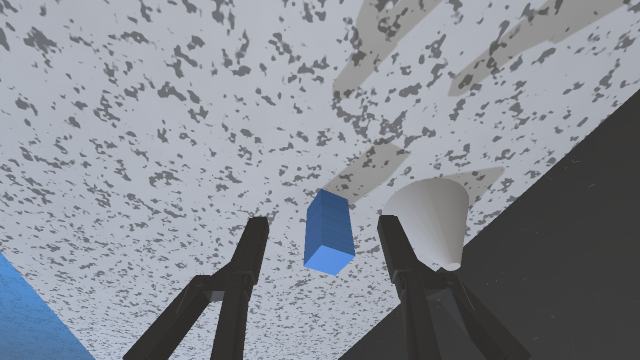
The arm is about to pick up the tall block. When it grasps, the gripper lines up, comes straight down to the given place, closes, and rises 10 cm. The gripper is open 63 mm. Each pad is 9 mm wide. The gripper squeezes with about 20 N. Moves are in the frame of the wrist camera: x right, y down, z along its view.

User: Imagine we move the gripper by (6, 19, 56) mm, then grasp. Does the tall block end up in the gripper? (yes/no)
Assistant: yes

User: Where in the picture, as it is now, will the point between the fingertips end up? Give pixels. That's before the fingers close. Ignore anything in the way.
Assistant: (329, 233)

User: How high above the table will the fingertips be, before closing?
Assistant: 34 mm

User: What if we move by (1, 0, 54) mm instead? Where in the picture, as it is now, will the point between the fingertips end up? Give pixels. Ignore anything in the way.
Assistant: (323, 210)
